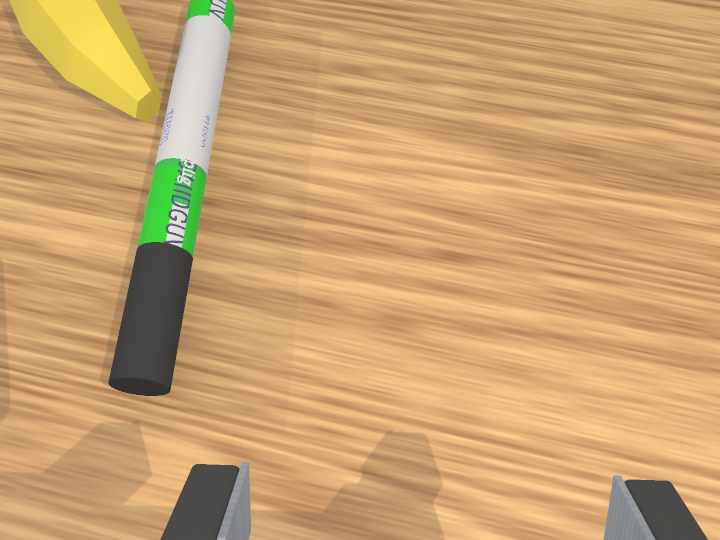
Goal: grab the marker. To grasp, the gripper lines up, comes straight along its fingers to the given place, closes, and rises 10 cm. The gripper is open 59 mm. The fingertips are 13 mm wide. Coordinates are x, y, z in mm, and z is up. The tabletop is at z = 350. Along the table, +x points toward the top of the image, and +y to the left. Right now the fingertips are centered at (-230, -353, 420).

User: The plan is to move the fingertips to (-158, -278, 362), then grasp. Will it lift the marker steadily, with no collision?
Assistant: Yes.
